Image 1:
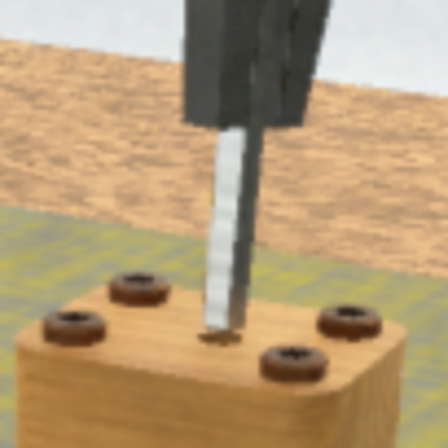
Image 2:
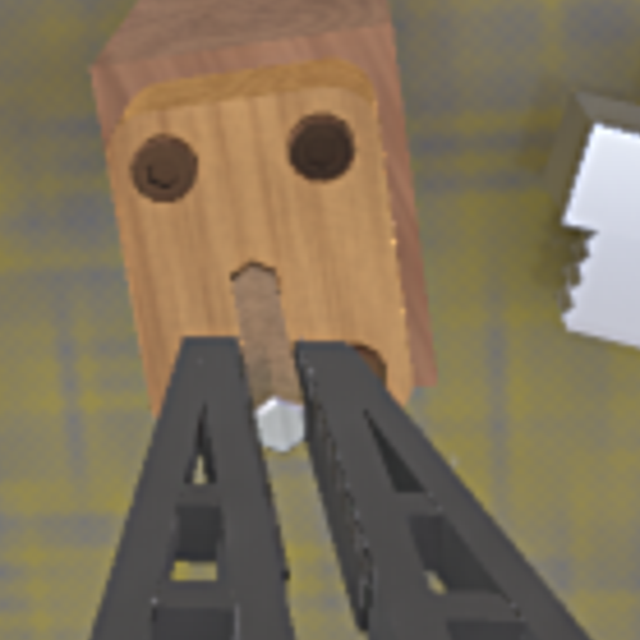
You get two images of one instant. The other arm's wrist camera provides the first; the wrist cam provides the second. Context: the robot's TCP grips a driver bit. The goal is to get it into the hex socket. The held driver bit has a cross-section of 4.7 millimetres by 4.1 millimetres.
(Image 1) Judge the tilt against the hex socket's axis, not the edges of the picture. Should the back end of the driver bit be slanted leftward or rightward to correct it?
It should be slanted leftward.

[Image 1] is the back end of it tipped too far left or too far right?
right

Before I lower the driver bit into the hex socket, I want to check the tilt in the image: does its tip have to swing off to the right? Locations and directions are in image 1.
Yes

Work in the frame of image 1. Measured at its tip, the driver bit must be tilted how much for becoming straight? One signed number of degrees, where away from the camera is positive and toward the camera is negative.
+5.5°

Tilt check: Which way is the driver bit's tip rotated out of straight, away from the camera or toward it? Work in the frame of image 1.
The tip is rotated 5.5° toward the camera.
